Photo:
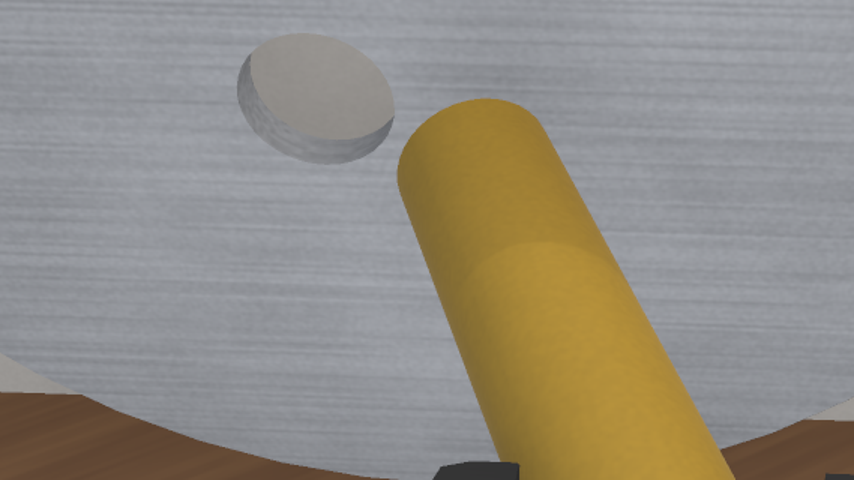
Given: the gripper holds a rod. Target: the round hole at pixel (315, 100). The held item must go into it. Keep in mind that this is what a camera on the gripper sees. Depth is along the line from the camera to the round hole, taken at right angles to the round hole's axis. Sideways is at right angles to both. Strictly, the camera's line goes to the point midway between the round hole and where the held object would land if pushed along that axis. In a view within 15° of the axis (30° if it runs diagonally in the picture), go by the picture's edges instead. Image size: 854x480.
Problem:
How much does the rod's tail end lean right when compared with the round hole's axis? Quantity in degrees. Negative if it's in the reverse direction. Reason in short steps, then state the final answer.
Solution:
Tip at x=474, y=165
30 mm back along its center line: x=564, y=360
If it were straight, that would be at x=411, y=380
The difference has a component of 134.7 px right
At about 12.04 px/mm, that's 134.7 / 12.04 = 11.2 mm
Its tail end leans asin(11.2 / 30) = 22° that way, so its tip points left
Final answer: 22
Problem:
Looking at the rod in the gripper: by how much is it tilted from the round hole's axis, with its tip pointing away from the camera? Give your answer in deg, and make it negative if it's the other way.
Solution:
10
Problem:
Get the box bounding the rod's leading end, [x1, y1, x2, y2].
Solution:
[397, 98, 549, 229]
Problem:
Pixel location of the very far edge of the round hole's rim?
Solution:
x=295, y=158
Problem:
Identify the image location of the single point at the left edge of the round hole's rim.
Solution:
x=239, y=73
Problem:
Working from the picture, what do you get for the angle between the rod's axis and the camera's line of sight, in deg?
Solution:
37°
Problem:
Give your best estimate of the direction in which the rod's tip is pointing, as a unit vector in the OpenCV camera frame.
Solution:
[-0.37, -0.48, 0.80]
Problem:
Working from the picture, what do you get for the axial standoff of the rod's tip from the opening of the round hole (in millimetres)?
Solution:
10.1 mm
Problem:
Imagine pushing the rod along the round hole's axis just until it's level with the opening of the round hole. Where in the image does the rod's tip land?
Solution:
x=491, y=109
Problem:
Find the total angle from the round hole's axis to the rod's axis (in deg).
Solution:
24°
